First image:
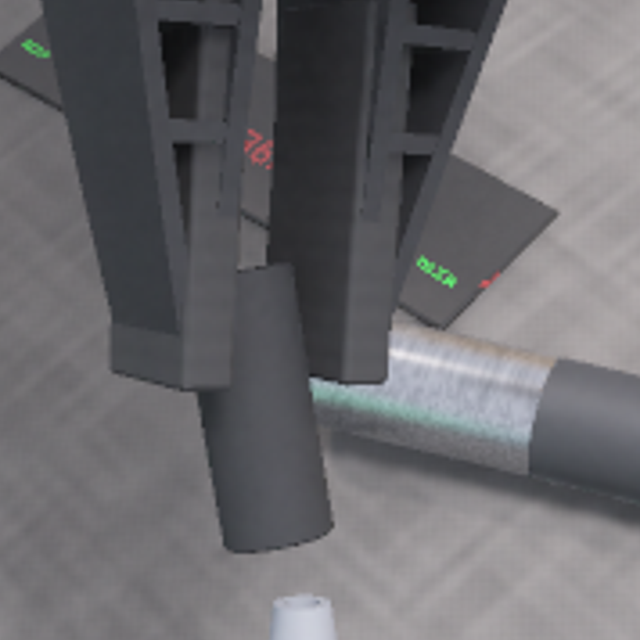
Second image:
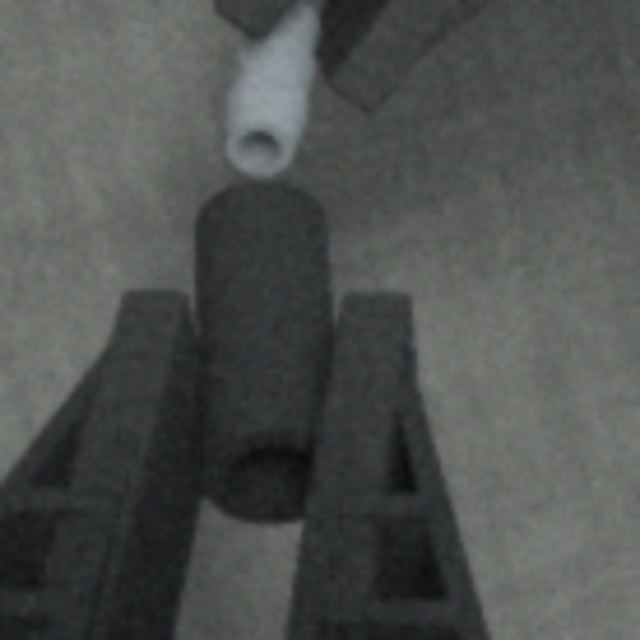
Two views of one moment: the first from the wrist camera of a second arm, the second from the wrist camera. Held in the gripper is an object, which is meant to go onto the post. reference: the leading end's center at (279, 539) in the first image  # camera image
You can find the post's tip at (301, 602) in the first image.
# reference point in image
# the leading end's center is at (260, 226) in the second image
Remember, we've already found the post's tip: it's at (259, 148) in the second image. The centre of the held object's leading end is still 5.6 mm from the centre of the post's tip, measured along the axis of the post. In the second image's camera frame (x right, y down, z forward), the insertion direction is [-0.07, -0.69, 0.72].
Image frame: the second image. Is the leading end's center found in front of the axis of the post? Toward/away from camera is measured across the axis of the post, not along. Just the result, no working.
no
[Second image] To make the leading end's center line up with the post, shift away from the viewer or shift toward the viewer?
toward
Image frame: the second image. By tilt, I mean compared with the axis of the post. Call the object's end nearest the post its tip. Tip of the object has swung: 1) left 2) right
1
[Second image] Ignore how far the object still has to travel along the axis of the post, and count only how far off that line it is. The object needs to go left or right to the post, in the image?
Left
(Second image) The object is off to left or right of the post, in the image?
Right
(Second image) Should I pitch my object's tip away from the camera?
Yes.
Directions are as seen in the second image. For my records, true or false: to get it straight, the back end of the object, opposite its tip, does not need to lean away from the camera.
True
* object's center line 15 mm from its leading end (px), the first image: (253, 387)
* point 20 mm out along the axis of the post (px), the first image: (300, 395)
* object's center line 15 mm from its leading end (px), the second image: (267, 364)
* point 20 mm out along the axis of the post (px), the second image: (232, 311)
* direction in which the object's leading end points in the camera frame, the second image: [-0.20, -0.75, 0.63]
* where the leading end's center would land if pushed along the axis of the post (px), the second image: (267, 183)
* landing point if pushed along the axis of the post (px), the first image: (280, 595)
